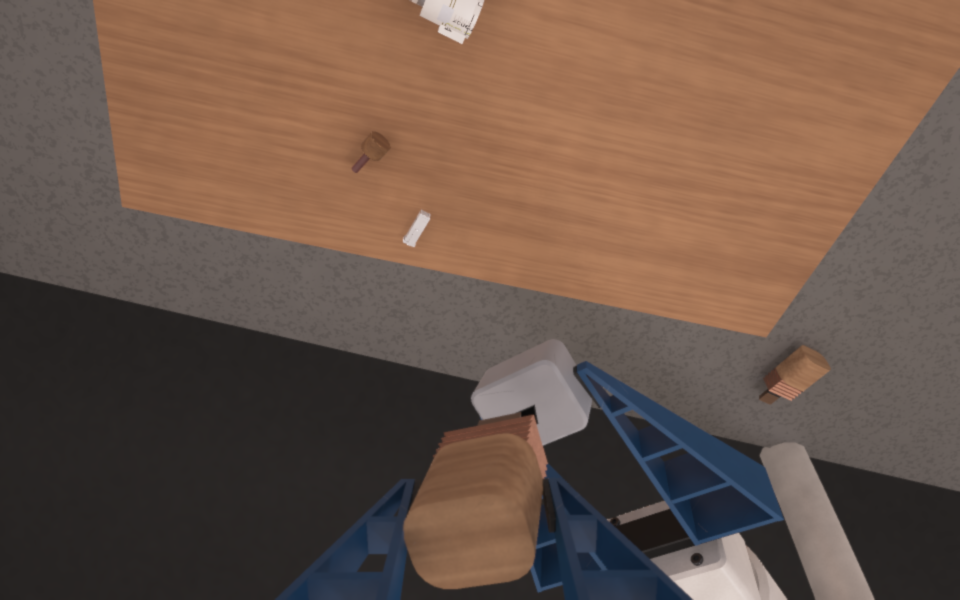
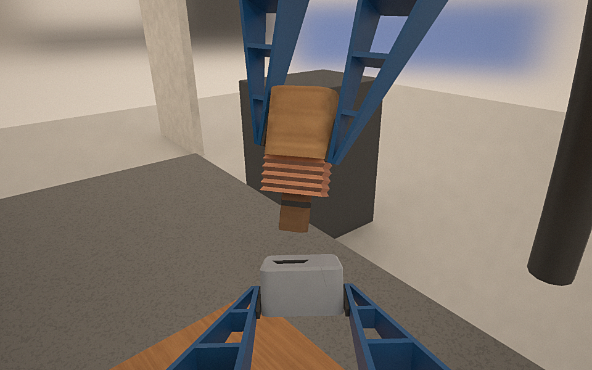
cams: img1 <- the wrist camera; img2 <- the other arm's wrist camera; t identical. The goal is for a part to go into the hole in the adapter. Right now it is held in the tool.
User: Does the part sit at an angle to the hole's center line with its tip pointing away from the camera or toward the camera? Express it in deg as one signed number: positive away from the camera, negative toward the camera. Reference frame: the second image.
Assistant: 0
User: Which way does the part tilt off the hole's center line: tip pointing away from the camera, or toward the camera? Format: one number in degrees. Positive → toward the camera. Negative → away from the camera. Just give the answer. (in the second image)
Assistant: 0
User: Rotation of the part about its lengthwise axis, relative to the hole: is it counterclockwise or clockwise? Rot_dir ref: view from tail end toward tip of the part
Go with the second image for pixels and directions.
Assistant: clockwise
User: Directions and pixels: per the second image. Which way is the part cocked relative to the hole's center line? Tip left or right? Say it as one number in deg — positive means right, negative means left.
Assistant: -7
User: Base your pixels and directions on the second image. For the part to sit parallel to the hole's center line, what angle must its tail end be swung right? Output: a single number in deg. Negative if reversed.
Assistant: -7
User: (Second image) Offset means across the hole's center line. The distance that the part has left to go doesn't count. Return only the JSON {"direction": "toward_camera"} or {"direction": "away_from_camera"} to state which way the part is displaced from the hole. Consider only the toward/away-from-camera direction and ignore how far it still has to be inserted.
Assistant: {"direction": "away_from_camera"}
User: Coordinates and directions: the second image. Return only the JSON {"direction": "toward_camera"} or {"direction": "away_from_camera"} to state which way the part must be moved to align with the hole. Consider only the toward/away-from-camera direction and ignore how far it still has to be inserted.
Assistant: {"direction": "toward_camera"}
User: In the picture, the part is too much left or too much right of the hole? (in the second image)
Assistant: Too much right
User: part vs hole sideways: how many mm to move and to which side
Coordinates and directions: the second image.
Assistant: 0.7 mm, left
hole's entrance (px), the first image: (519, 421)
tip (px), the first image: (502, 423)
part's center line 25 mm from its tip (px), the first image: (491, 460)
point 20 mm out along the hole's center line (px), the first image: (506, 452)
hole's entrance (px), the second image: (290, 261)
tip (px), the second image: (291, 230)
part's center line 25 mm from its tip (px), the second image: (296, 176)
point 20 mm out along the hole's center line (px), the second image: (289, 216)
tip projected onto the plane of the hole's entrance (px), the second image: (292, 258)
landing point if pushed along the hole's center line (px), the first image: (510, 404)
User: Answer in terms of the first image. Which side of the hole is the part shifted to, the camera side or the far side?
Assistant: The camera side, 4.7 mm.
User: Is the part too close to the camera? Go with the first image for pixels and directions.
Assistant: Yes.
